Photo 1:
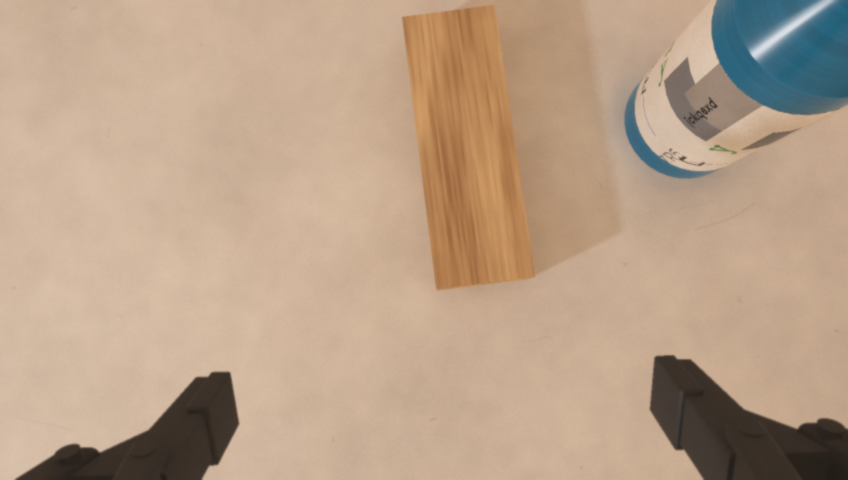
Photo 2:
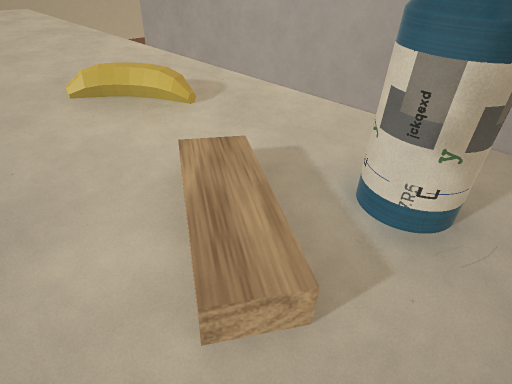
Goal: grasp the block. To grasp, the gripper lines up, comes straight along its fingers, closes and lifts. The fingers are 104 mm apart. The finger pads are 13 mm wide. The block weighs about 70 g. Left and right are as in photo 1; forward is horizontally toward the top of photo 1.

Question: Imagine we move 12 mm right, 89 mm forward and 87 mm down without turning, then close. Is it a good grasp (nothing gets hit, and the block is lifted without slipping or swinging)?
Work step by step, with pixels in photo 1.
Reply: Open fingertips: (344, 152) and (591, 141)
Their height above the table: 33 mm
Way in: clear.
Between the pads: nothing. They close 9 mm short of it.
Answer: No.

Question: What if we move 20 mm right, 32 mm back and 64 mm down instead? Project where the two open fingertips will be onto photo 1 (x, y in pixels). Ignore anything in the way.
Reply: (350, 463) and (644, 453)

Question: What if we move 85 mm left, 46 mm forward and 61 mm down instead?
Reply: (75, 246) and (352, 235)
